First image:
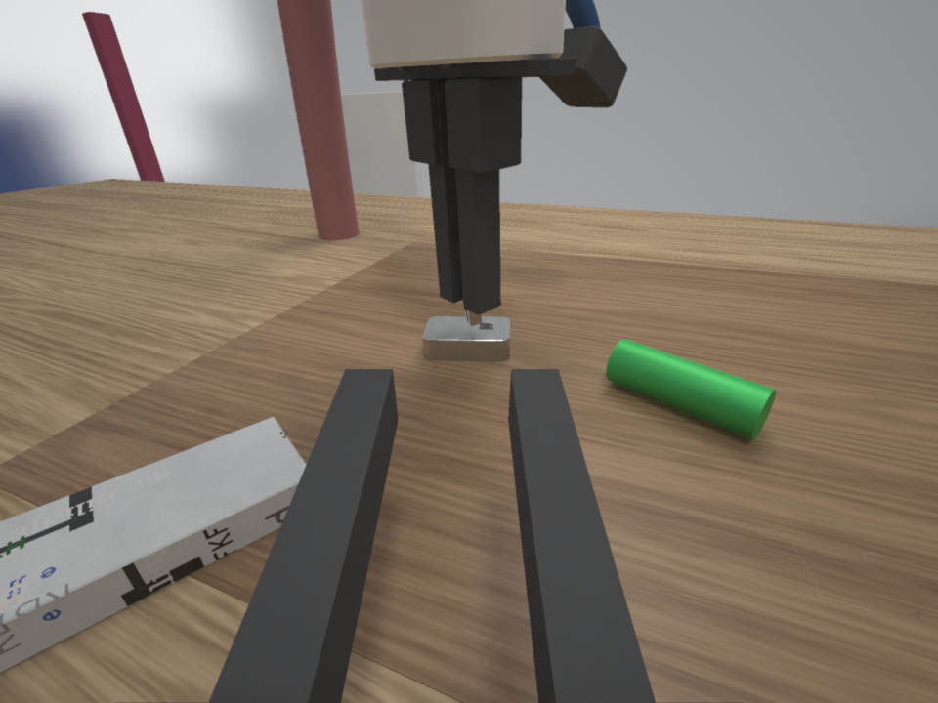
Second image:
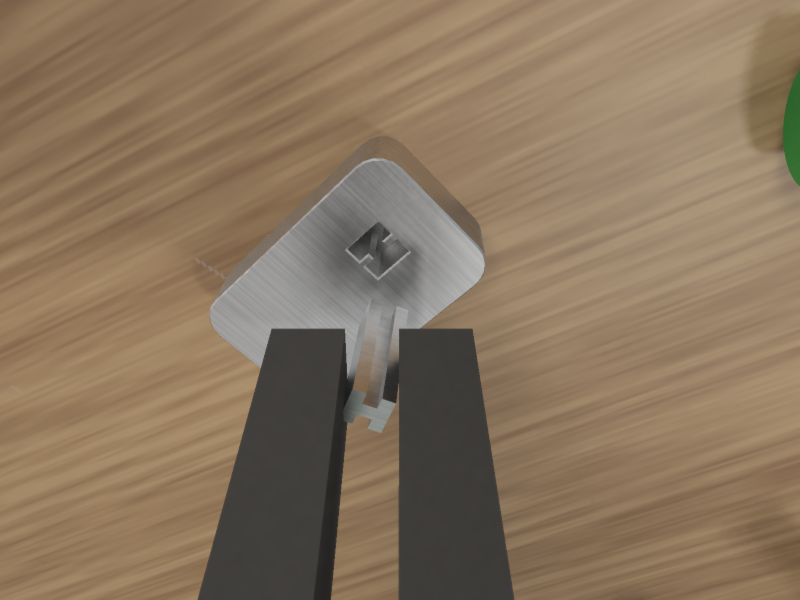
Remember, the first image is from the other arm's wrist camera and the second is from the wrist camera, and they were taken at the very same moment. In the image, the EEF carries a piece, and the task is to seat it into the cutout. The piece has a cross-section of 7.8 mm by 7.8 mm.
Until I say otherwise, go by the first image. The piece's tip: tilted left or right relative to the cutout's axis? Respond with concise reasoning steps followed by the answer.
Tip at (474,322)
10 mm back along its center line: (471,308)
If it were straight, that would be at (473,307)
The difference has a component of 2.0 px left
At about 1.62 px/mm, that's 2.0 / 1.62 = 1.2 mm
Its tail end leans asin(1.2 / 10) = 7° that way, so its tip points right
Answer: Right
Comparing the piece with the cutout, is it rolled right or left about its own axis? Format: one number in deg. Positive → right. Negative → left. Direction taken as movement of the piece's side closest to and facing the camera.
25
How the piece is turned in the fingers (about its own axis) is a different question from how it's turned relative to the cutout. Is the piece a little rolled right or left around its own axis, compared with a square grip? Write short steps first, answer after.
Across its tip, its midline runs from (468,324) to (480,320)
Square in the fingers, that would run from (469,324) to (478,319)
So it's rolled about 20° left
Answer: Left
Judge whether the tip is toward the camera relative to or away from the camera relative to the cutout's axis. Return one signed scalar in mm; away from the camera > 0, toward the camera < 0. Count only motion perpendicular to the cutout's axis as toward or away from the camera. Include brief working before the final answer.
The first image: tip at (474,322), cutout at (486,326)
The second image: tip at (383,318), cutout at (377,250)
Let g be the gap along the axis, d the offset away from the first image's camera, and s the offset to the right in the first image
s ≈ -7.7 mm
In the first image it looks 2.6 mm out along the axis: 0.9 g + 0.43 d + 0.01 s = 2.6
In the second image it looks 3.1 mm across the axis (right is positive): -0.84 d + 0.55 s = 3.1
Solving: g = 7.1 mm, d = -8.7 mm
Answer: -8.7
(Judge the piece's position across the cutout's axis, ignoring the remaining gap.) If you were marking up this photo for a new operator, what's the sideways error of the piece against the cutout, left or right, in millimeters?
Left, 7.7 mm
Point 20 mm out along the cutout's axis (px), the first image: (486,297)
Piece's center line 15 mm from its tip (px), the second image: (374,366)
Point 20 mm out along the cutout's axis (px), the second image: (370,298)
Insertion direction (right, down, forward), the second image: [0.04, -0.48, 0.87]
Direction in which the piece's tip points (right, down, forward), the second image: [0.09, -0.58, 0.81]
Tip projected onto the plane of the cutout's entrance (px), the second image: (385,300)
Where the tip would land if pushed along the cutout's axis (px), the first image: (474,332)
